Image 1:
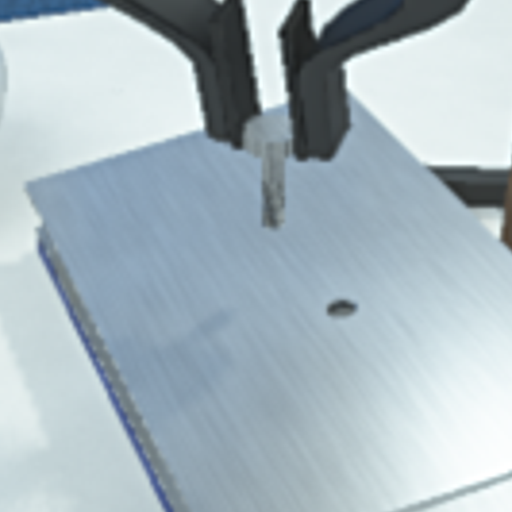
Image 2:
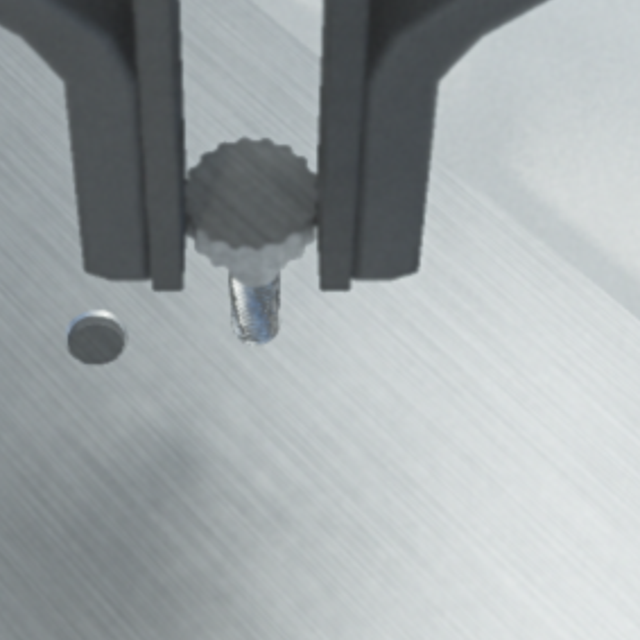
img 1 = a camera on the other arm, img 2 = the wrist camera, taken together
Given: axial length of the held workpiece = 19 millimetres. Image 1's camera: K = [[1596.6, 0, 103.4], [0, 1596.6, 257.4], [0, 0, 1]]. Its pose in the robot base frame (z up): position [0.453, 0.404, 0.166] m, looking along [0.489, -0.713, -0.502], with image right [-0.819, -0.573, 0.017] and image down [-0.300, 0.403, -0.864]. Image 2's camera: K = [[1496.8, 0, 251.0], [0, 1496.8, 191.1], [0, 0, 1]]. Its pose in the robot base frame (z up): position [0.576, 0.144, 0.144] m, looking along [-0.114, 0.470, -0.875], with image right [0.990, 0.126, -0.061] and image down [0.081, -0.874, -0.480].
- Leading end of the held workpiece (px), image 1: (273,223)
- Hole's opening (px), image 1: (341,308)
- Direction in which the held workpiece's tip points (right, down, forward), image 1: [0.06, 0.83, 0.56]
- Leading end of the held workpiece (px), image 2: (256,325)
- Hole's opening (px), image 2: (96,337)
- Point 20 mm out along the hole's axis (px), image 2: (97,202)
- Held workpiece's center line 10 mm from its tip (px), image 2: (253,258)
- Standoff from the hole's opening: 12 mm
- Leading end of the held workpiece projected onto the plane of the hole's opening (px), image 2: (243,397)
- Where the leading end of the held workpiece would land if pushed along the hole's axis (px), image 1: (282,280)
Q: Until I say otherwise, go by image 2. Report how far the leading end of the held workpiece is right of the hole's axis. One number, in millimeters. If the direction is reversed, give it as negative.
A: +13
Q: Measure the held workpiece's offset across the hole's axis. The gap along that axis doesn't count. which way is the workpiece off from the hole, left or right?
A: right
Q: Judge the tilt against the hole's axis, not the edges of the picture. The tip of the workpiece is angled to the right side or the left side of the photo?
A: It is angled to the right side.
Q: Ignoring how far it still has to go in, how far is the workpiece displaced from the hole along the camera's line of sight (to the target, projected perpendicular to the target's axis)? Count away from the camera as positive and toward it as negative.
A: -5 mm
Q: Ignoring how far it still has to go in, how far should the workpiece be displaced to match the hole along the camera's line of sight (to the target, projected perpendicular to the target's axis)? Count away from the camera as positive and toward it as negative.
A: +5 mm
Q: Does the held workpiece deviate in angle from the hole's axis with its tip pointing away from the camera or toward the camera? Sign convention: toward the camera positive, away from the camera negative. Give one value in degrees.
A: -2.7
